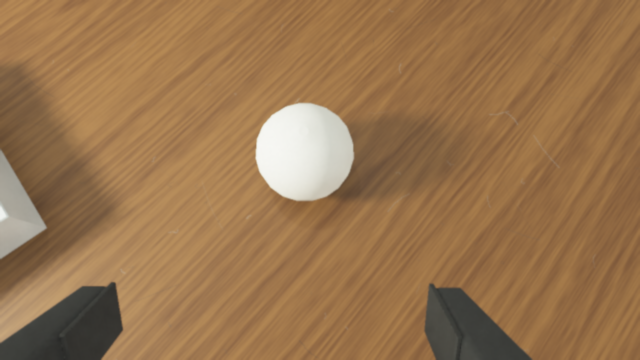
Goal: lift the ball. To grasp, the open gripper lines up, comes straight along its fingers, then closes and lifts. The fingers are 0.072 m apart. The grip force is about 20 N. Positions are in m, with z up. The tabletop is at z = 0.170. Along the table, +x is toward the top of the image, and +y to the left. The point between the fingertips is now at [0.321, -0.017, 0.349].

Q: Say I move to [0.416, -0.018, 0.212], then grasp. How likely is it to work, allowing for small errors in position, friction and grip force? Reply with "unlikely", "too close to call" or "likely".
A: too close to call
